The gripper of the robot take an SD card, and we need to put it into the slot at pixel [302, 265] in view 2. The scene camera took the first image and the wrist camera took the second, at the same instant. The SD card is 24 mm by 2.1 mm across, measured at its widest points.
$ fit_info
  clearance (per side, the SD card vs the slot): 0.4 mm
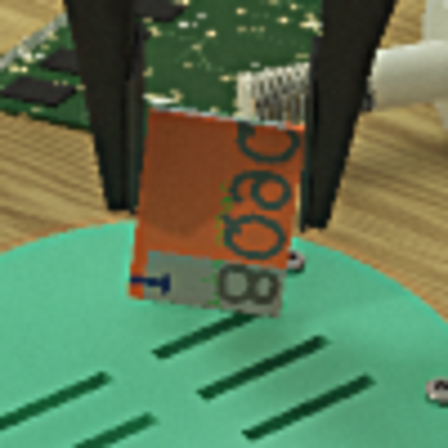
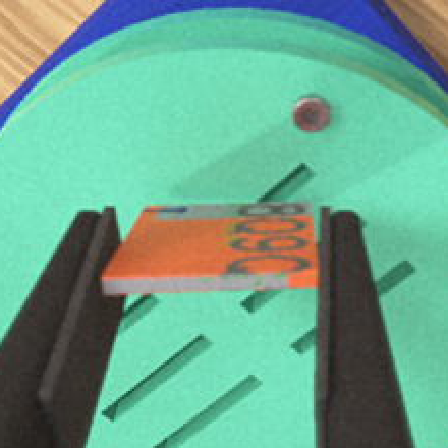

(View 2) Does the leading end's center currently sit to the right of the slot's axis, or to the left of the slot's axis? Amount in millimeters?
left, 11.8 mm
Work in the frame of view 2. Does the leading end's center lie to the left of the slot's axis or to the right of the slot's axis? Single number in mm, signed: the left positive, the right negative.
11.8
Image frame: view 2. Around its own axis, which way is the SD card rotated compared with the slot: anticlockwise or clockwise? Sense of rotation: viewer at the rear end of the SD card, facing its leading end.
clockwise
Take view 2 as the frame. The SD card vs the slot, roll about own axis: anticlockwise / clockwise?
clockwise
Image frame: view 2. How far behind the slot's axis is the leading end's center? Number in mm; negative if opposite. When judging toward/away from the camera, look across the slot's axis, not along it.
-9.8
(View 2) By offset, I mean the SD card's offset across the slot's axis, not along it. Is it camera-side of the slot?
Yes.
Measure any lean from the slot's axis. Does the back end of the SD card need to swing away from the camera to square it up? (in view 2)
Yes
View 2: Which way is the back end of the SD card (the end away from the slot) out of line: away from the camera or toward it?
Toward it
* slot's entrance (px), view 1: (264, 367)
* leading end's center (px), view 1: (203, 305)
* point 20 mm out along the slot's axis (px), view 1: (273, 267)
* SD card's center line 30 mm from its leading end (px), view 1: (227, 129)
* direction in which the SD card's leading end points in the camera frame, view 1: [-0.18, 0.91, 0.38]
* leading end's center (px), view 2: (228, 209)
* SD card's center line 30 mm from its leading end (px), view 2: (212, 277)
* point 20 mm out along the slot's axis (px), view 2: (299, 349)
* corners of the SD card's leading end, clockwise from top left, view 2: (145, 205), (310, 200), (310, 214), (145, 219)
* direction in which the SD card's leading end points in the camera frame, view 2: [-0.06, -0.21, 0.97]
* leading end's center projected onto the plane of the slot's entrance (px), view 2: (229, 203)
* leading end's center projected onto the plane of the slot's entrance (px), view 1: (203, 315)
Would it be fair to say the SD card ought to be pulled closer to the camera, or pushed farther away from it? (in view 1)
pulled
